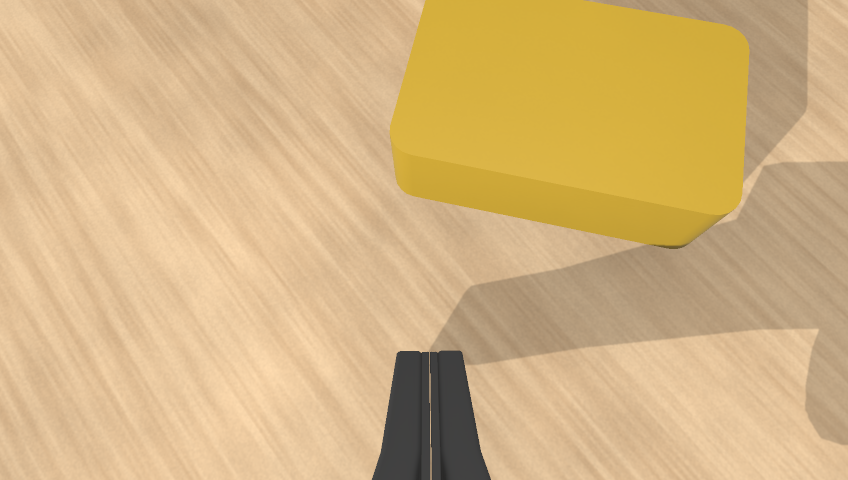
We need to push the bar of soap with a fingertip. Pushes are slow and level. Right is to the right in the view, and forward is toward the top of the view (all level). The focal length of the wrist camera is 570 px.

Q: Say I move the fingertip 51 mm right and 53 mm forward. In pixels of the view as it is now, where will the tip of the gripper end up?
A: (627, 157)

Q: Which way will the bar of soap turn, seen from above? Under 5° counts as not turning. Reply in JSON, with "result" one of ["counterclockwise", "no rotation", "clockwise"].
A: {"result": "counterclockwise"}

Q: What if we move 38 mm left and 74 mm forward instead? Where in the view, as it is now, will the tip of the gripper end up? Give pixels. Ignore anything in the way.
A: (287, 91)
